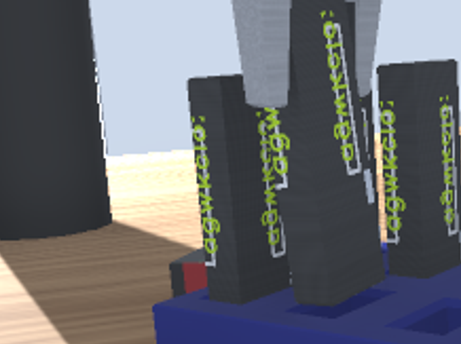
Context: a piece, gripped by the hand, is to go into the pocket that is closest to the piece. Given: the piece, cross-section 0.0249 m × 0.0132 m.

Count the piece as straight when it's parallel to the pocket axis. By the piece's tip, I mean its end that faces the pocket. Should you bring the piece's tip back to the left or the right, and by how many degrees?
The left, 5°

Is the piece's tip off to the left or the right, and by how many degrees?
The right, 5°
